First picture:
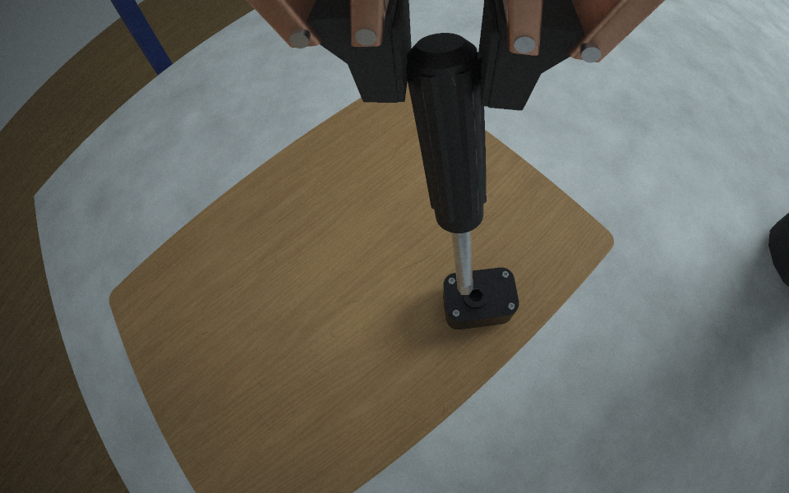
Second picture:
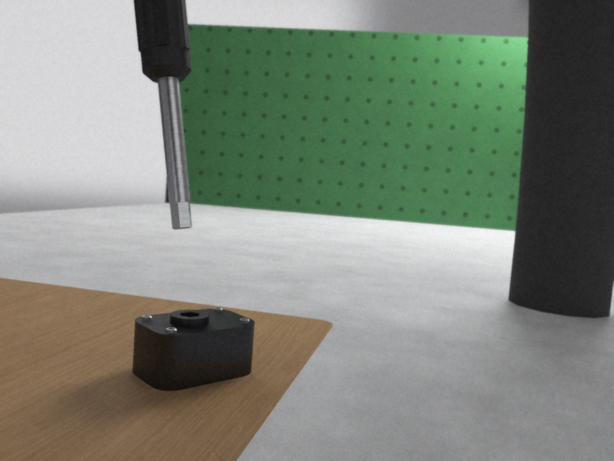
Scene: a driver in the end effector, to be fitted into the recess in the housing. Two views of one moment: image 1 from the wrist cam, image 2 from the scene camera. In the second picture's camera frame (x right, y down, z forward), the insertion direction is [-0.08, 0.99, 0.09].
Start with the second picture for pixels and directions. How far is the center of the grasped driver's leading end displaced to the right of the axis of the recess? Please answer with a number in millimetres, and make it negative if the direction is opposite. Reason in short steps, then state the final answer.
Lower end at x=182, y=228, recess at x=189, y=314
Gap along the axis ≈ 36.4 mm
Pushed straight in, it lands at x=177, y=321
Its miss has a component of 12.4 px left
Scale that way ≈ 2.54 px/mm
Offset = 12.4 / 2.54 = 4.9 mm
=> -4.9
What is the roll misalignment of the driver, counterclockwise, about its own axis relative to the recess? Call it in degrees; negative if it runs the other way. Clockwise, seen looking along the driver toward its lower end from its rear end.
-10
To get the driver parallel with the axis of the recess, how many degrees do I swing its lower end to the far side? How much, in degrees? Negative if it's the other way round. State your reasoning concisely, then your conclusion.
If it were straight, the driver would be seen about 84° from end-on
It's seen about 91° from end-on
Its rear end leans 91 - 84 = 7° to the far side, so its lower end points to the near side
=> +7
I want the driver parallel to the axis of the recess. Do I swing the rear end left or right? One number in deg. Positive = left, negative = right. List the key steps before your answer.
Lower end at x=182, y=228
50 mm back along its center line: x=169, y=99
If it were straight, that would be at x=190, y=97
The difference has a component of 20.5 px left
At about 2.7 px/mm, that's 20.5 / 2.7 = 7.6 mm
Its rear end leans asin(7.6 / 50) = 9° that way, so its lower end points right
=> -9
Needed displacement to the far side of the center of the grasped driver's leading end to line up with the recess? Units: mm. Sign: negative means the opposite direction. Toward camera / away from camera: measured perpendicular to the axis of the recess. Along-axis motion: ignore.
+11.7
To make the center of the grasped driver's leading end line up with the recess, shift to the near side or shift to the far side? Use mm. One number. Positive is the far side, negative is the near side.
+11.7
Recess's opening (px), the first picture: x=475, y=295
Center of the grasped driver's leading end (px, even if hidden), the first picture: x=465, y=289
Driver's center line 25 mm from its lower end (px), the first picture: x=463, y=263
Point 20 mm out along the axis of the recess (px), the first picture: x=479, y=284
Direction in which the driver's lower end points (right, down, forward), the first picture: [0.17, 0.58, 0.80]
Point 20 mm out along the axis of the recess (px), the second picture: x=192, y=266
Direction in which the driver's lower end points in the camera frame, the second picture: [0.10, 1.00, 0.01]
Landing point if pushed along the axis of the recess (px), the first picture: x=461, y=308
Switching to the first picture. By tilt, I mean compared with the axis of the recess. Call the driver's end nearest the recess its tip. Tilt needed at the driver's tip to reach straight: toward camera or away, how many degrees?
Away, 8°
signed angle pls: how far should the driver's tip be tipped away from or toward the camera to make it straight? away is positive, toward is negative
+8°
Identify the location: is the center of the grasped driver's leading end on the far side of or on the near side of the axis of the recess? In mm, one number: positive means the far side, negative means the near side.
-10.9
